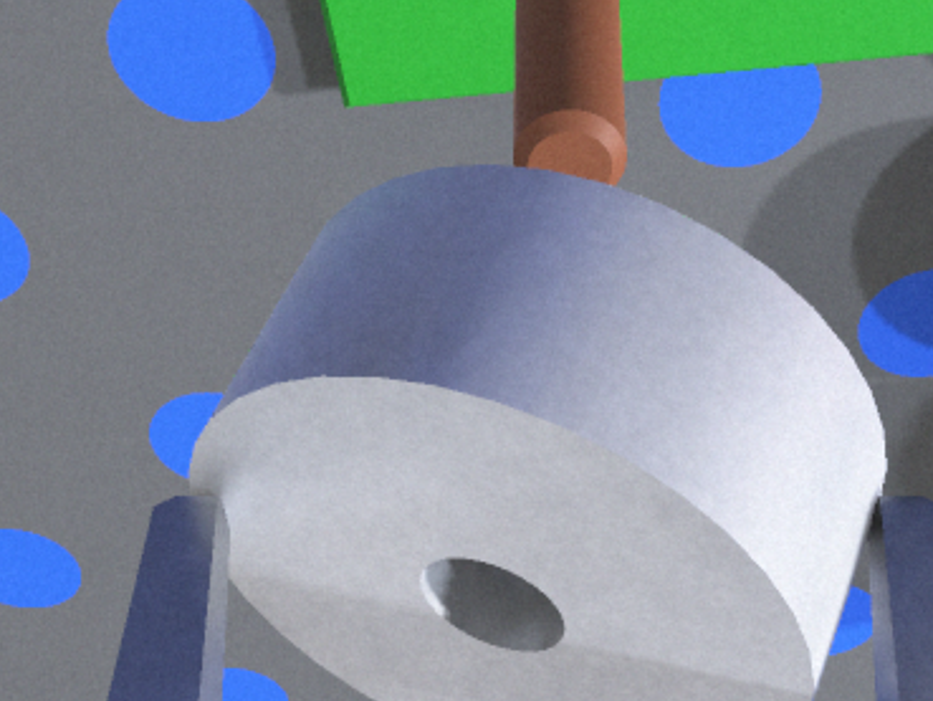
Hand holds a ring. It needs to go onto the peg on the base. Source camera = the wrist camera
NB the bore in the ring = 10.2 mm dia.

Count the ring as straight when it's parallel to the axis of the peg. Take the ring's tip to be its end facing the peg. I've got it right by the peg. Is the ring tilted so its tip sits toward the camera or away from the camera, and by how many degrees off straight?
Tip toward the camera, 6.4°

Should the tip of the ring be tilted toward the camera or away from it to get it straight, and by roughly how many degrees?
Away from the camera, 6.4°

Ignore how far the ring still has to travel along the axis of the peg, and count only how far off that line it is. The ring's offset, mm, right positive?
1 mm

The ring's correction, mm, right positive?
-1 mm

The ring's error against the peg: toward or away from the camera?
Toward

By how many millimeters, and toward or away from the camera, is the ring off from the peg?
4 mm toward the camera.

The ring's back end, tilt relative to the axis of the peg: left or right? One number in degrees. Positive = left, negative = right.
20.6

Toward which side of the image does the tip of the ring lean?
Right
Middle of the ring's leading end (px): (584, 402)
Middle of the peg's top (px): (570, 167)
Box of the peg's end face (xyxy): [527, 131, 612, 201]
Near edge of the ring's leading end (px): (567, 170)
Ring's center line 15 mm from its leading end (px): (508, 569)
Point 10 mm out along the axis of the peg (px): (571, 245)
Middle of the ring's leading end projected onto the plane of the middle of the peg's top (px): (578, 130)
